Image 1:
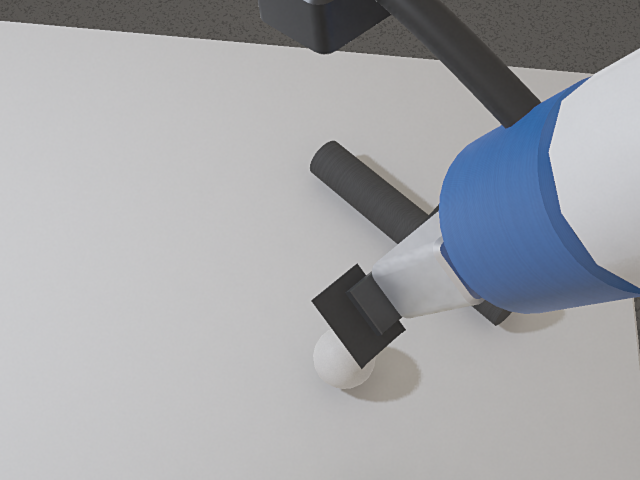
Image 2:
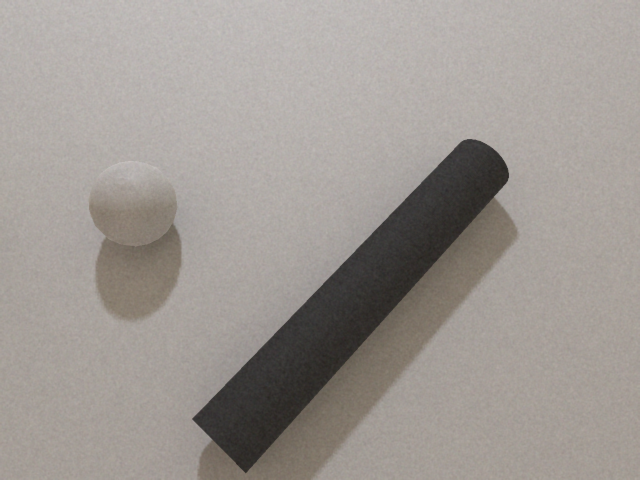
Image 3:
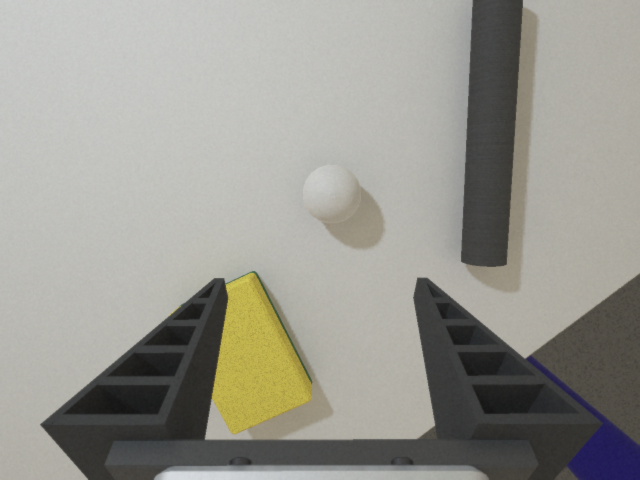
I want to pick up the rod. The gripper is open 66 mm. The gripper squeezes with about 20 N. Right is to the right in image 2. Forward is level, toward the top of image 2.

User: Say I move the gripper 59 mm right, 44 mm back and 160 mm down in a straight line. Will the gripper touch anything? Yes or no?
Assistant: Yes
